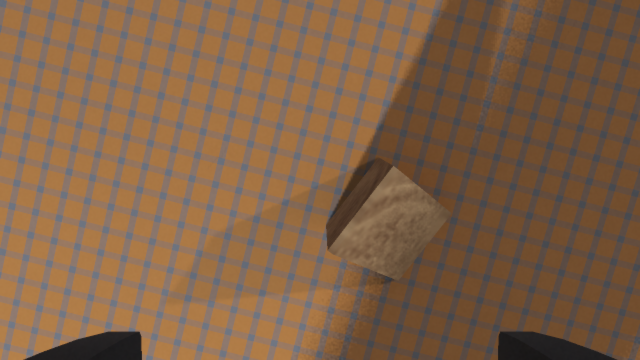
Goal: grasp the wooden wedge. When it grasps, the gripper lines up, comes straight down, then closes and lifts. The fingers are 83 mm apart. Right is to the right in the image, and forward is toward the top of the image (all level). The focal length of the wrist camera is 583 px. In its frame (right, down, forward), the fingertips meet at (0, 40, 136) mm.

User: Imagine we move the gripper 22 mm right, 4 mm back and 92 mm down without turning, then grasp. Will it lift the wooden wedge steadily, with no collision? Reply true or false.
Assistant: false

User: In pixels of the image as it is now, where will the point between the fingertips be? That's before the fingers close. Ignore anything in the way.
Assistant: (376, 269)

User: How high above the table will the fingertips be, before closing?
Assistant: 13 mm

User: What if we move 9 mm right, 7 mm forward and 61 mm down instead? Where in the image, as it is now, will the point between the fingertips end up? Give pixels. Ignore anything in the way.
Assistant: (345, 261)

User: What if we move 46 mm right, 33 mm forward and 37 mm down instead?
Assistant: (478, 192)

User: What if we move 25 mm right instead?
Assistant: (426, 353)
